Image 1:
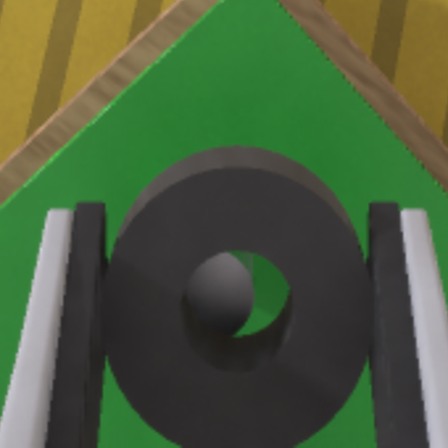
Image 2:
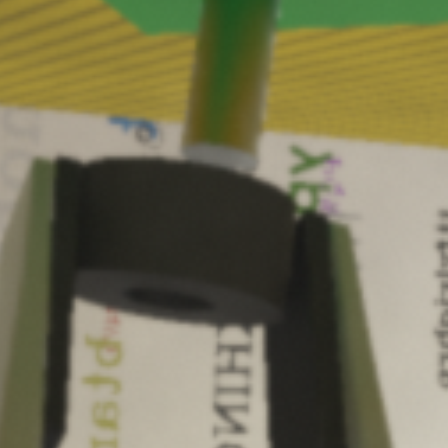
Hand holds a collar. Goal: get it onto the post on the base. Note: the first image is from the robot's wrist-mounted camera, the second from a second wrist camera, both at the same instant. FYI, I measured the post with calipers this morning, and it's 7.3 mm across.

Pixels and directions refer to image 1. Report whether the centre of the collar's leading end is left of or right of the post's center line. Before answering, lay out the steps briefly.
Leading end at [237, 278], post at [210, 295]
Gap along the axis ≈ 3.1 mm
Pushed straight on, it lands at [237, 269]
Its miss has a component of 26.4 px right
Scale that way ≈ 11.96 px/mm
Offset = 26.4 / 11.96 = 2.2 mm
Answer: Right
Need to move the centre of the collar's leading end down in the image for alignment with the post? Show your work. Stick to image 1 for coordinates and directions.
Leading end at [237, 278], post at [210, 295]
Gap along the axis ≈ 3.1 mm
Pushed straight on, it lands at [237, 269]
Its miss has a component of 25.9 px up in the image
Scale that way ≈ 12.74 px/mm
Offset = 25.9 / 12.74 = 2.0 mm
Answer: Yes
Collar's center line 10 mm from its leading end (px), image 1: [237, 310]
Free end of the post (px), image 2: [218, 157]
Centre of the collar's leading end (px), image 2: [184, 189]
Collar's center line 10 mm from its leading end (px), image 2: [168, 296]
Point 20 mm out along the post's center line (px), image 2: [187, 374]
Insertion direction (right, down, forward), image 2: [0.15, -0.93, 0.34]
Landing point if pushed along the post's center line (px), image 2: [189, 157]
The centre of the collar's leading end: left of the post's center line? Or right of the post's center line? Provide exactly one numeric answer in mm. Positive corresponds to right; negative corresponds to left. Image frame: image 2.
-2.6
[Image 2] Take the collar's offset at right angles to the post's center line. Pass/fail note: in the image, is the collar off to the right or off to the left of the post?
Off to the left
